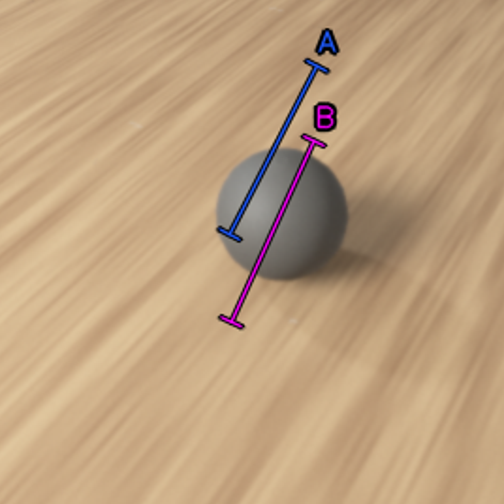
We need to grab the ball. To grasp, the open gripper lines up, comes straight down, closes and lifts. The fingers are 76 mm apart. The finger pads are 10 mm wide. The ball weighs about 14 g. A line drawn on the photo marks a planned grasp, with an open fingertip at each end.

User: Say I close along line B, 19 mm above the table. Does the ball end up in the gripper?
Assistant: Yes
